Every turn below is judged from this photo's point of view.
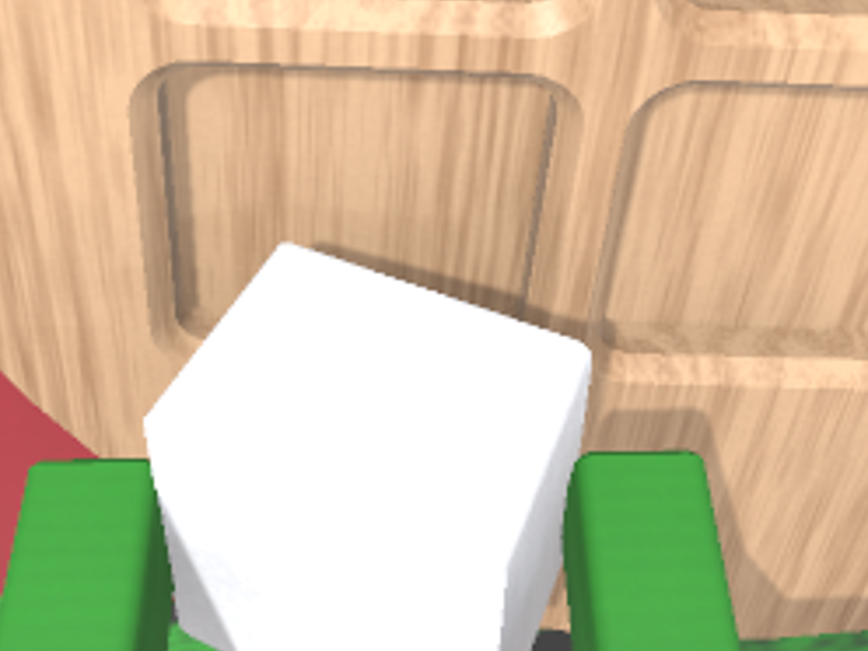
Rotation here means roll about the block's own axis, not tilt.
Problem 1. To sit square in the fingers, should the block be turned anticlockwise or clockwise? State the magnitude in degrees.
0°
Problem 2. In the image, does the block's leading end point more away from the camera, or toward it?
Away
